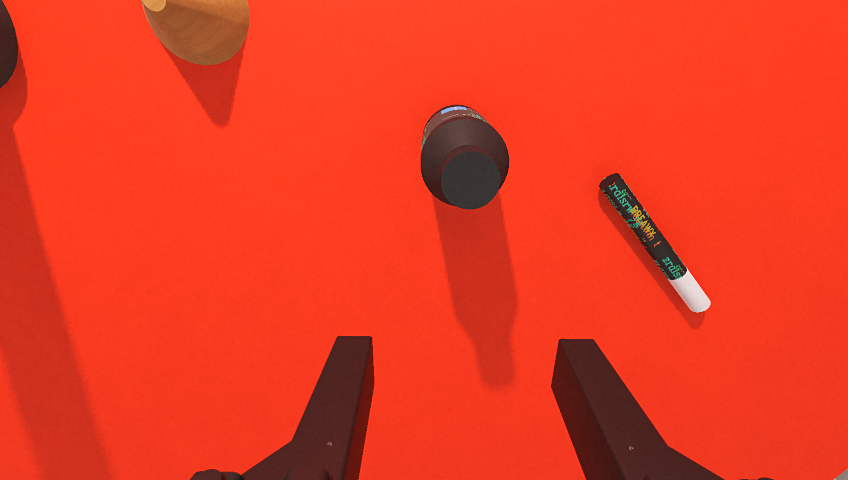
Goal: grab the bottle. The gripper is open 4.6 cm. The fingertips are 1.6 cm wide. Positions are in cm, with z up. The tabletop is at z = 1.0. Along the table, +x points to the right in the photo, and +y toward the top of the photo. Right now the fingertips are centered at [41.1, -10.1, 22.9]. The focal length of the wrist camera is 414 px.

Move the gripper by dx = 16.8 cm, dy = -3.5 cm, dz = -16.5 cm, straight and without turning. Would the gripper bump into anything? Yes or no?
No
